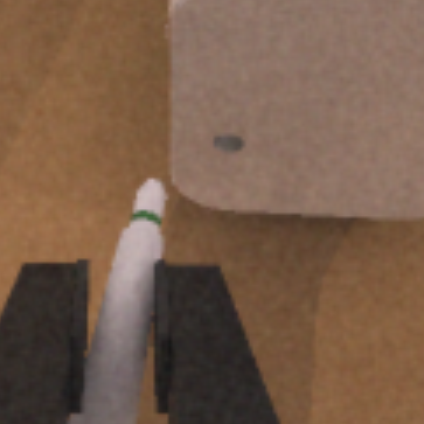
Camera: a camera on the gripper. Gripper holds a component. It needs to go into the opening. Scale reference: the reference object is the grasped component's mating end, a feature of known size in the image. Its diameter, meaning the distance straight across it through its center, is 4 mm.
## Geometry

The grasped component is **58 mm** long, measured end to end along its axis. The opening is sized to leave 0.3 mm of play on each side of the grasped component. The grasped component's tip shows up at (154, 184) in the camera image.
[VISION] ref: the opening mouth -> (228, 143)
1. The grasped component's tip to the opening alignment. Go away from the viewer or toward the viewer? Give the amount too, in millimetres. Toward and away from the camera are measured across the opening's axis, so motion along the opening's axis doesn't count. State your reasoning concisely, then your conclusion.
Tip at (154, 184), opening at (228, 143)
Gap along the axis ≈ 10.2 mm
Pushed straight in, it lands at (159, 125)
Its miss has a component of 13.4 px toward the viewer
Scale that way ≈ 4.2 px/mm
Offset = 13.4 / 4.2 = 3.2 mm
=> away, 3.2 mm
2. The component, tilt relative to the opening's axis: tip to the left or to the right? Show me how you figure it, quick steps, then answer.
Tip at (154, 184)
30 mm back along its center line: (110, 387)
If it were straight, that would be at (133, 390)
The difference has a component of 23.5 px to the left
At about 8.35 px/mm, that's 23.5 / 8.35 = 2.8 mm
Its tail end leans asin(2.8 / 30) = 5° that way, so its tip points to the right
=> right
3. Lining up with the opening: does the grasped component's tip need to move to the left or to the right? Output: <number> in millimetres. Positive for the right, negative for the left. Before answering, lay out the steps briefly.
Tip at (154, 184), opening at (228, 143)
Gap along the axis ≈ 10.2 mm
Pushed straight in, it lands at (159, 125)
Its miss has a component of 69.5 px to the left
Scale that way ≈ 6.94 px/mm
Offset = 69.5 / 6.94 = 10.0 mm
=> 10.0
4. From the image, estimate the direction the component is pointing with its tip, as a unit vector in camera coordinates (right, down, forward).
[0.14, -0.80, 0.59]
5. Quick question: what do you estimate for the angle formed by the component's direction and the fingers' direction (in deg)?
35°
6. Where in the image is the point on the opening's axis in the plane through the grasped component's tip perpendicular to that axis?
(225, 202)
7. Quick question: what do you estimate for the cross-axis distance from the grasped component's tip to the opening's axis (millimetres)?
10.5 mm
